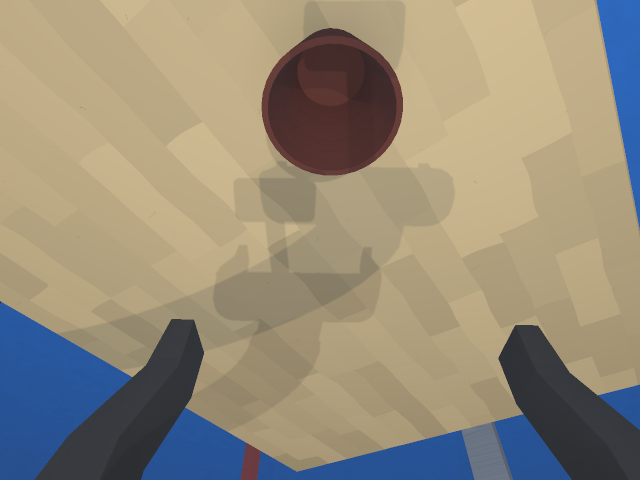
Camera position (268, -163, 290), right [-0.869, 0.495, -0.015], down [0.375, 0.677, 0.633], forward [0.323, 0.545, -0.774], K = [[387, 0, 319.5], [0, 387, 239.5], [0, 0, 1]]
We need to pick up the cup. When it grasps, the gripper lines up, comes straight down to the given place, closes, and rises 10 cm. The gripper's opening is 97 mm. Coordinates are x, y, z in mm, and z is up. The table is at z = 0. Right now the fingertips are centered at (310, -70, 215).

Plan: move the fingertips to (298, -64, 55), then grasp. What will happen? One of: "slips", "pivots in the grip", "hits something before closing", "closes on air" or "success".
hits something before closing
